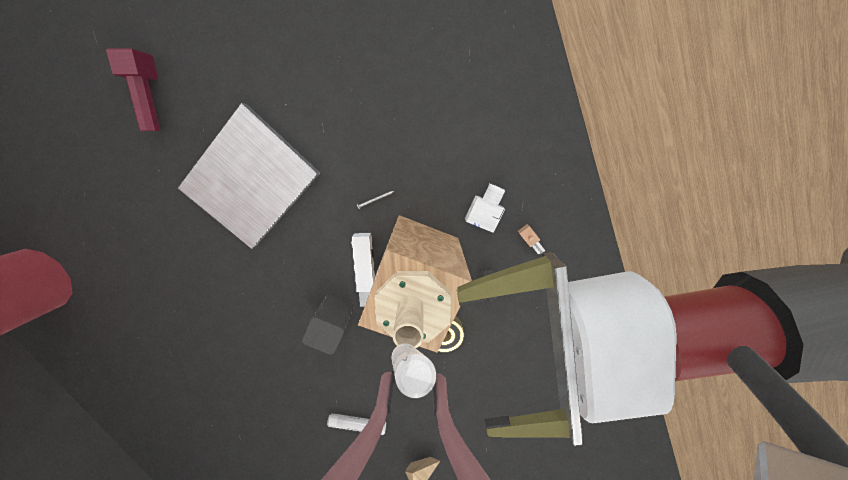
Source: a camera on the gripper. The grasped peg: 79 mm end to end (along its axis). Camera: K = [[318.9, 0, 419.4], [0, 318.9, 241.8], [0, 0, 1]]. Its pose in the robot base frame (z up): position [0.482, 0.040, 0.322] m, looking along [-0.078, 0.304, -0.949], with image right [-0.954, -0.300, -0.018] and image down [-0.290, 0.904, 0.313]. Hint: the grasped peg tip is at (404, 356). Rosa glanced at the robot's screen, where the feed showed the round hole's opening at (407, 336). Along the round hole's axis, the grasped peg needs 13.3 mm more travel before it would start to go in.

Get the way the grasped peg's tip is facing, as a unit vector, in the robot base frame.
[-0.05, 0.55, -0.83]
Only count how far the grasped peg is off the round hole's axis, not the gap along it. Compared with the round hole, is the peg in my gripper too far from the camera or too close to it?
It's too far from the camera.
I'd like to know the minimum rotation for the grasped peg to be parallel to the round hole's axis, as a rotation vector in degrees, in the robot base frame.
[-33, -3, 0]
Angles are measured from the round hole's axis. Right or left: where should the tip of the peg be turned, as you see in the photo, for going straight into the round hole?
right
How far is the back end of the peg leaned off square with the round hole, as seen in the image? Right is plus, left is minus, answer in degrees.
4°
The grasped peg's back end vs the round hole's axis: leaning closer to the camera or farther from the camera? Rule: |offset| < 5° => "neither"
Closer
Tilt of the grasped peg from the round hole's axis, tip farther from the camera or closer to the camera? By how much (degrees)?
33° farther
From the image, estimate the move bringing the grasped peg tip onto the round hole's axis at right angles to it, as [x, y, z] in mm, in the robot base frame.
[0.1, -5.4, 0.0]
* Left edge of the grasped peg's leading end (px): (394, 355)
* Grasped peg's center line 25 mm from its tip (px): (407, 361)
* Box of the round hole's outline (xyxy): [395, 325, 420, 347]
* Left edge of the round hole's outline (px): (395, 335)
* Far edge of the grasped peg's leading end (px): (403, 367)
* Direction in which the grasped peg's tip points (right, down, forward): [-0.10, 0.25, 0.96]
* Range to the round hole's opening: 21.9 cm
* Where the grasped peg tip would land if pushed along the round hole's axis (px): (405, 343)
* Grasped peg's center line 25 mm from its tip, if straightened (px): (401, 386)
